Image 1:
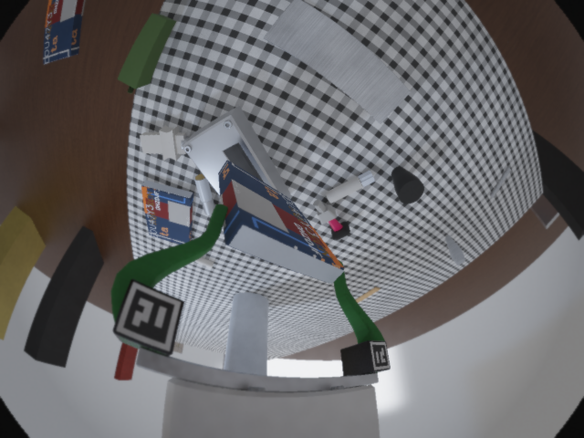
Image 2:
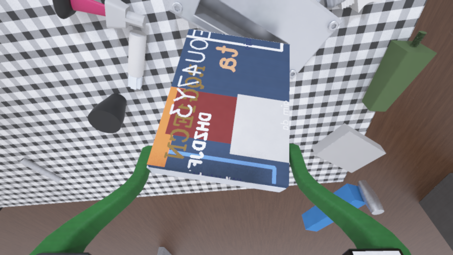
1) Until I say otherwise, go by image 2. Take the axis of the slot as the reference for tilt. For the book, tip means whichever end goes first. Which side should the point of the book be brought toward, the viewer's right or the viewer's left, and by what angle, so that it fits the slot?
The viewer's left, 12°
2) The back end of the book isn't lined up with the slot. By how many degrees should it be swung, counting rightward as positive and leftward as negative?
+12°
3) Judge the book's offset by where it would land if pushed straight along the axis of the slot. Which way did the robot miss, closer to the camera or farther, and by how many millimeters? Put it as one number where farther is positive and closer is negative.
+3 mm
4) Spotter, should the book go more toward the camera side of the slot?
Yes
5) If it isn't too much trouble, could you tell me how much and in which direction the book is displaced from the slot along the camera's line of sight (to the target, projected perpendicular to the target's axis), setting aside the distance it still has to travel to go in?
3 mm away from the camera
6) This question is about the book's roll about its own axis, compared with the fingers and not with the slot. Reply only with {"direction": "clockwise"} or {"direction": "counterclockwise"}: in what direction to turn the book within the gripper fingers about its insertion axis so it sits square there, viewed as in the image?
{"direction": "counterclockwise"}
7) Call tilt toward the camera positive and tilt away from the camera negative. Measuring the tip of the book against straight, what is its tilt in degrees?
+18°
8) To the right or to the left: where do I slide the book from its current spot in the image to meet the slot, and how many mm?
To the right, 5 mm
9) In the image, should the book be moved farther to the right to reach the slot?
Yes
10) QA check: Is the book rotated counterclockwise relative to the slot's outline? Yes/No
Yes
